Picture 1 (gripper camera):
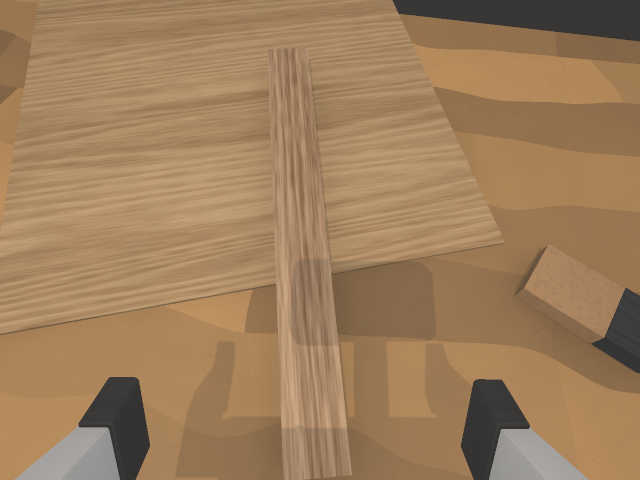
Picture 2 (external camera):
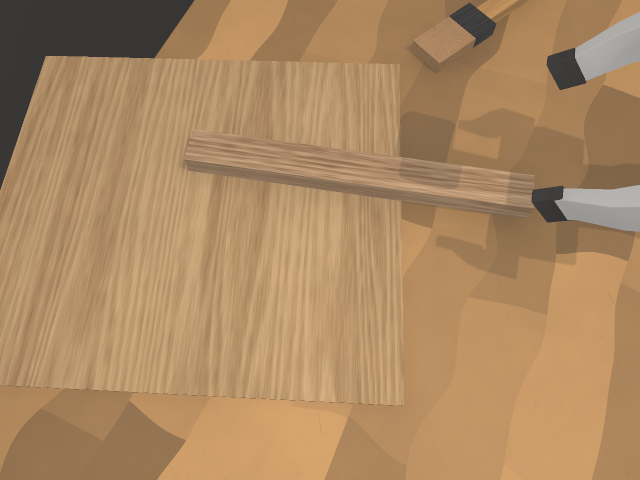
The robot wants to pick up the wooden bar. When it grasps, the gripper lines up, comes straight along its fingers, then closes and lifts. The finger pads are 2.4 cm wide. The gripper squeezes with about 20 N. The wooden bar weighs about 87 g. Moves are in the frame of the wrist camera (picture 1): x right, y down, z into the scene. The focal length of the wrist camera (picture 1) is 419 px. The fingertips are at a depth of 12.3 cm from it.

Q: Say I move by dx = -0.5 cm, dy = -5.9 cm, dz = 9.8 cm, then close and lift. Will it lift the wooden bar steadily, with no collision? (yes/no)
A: no
